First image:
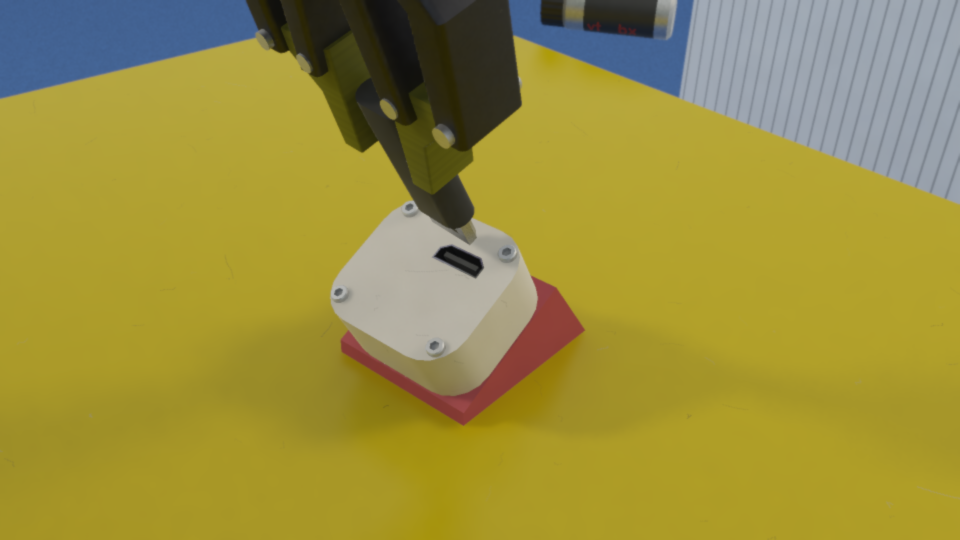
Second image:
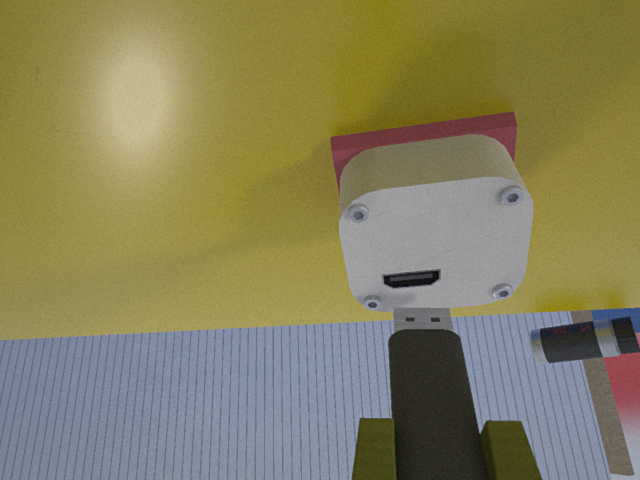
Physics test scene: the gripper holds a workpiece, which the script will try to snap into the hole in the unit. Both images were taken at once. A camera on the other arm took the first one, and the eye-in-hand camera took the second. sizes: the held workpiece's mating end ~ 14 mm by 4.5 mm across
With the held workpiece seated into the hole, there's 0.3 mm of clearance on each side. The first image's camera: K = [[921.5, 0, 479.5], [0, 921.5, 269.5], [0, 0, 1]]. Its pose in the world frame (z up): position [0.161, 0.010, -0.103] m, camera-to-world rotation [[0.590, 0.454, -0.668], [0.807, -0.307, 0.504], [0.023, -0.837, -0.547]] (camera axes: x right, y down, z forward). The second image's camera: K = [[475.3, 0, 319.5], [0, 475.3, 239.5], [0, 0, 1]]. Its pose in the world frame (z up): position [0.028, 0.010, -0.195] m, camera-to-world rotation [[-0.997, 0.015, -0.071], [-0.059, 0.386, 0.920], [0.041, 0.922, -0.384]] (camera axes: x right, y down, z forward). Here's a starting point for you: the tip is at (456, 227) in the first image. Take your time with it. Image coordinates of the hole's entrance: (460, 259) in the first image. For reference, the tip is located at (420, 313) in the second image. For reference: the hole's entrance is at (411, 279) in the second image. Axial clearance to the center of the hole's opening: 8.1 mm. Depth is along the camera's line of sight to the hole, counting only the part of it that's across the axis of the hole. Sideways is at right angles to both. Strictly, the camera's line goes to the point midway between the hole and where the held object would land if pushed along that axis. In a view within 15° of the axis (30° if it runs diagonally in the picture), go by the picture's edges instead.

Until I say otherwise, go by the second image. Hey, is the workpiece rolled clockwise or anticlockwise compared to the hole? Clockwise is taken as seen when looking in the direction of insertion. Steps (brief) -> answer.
Across its tip, its midline runs from (393, 313) to (448, 313)
Matched to the hole, that would run from (393, 314) to (448, 311)
So it's rolled about 6° clockwise
=> Clockwise
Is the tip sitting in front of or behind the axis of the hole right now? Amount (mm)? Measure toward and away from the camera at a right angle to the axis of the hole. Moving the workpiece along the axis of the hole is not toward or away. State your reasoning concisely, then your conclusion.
The second image: tip at (420, 313), hole at (411, 279)
The first image: tip at (456, 227), hole at (460, 259)
Let g be the gap along the axis, d the offset away from the second image's camera, and s the offset to the right in the second image
s ≈ 1.1 mm
In the second image it looks 8.8 mm out along the axis: 0.71 g + 0.7 d = 8.8
In the first image it looks 3.1 mm across the axis (right is positive): 0.84 d - 0.54 s = 3.1
Solving: g = 8.1 mm, d = 4.4 mm
=> 4.4 mm behind
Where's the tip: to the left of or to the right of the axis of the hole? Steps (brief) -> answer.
Tip at (420, 313), hole at (411, 279)
Gap along the axis ≈ 8.1 mm
Pushed straight in, it lands at (417, 290)
Its miss has a component of 4.0 px to the right
Scale that way ≈ 3.79 px/mm
Offset = 4.0 / 3.79 = 1.1 mm
=> Right
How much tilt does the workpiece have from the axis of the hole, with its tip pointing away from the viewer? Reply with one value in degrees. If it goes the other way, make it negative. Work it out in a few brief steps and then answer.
If it were straight, the workpiece would be seen about 49° from end-on
It's seen about 47° from end-on
Its back end leans 49 - 47 = 2° toward the viewer, so its tip points away from the viewer
=> 2
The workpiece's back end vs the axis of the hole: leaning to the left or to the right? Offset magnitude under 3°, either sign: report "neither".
neither
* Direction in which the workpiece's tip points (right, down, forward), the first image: [0.28, 0.52, 0.81]
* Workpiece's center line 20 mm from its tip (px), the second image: (428, 379)
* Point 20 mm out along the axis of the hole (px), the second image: (420, 340)
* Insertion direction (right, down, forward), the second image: [0.05, -0.64, 0.76]
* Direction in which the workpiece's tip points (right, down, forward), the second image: [0.07, -0.62, 0.78]
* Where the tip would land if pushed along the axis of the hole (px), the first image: (466, 245)
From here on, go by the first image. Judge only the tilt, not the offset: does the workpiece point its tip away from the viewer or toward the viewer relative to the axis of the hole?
Away
